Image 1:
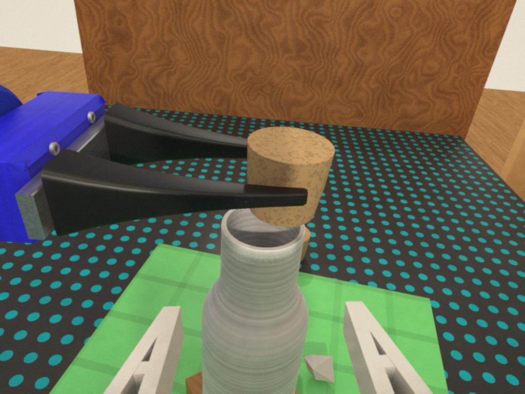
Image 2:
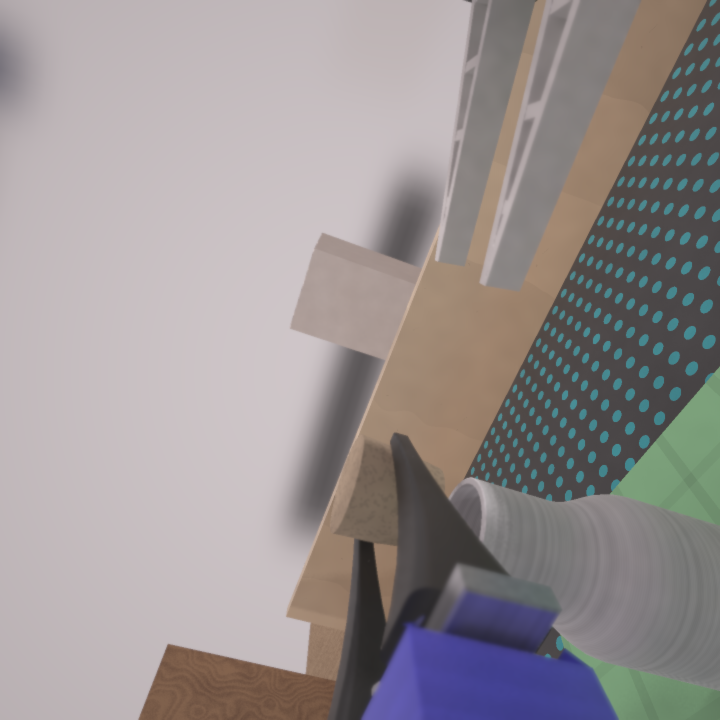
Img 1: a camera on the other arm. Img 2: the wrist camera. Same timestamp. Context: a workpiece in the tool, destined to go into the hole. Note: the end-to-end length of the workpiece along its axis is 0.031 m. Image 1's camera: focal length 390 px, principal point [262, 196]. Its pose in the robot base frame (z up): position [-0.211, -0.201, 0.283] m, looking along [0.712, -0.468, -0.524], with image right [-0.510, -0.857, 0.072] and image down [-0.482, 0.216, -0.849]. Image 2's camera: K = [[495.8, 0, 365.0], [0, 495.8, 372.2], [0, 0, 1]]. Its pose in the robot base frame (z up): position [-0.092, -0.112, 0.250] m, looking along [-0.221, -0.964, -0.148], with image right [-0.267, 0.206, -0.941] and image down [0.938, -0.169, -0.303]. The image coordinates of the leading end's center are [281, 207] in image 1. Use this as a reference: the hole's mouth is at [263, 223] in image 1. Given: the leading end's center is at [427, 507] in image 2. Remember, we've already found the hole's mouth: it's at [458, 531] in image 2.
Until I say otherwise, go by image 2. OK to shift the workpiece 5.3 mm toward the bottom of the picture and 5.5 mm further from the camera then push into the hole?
No. That move goes the wrong way. Shift the workpiece 5.3 mm toward the bottom of the picture and 5.5 mm nearer to the camera. Then guide it straight in.
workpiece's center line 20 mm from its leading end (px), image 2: [376, 491]
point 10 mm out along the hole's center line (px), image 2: [432, 524]
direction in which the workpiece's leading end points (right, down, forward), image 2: [0.94, 0.32, 0.13]
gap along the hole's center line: 11.1 mm
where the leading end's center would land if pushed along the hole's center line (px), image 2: [455, 515]
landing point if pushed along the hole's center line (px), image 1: [279, 226]
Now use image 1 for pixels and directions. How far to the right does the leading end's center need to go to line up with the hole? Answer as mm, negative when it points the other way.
-7.6
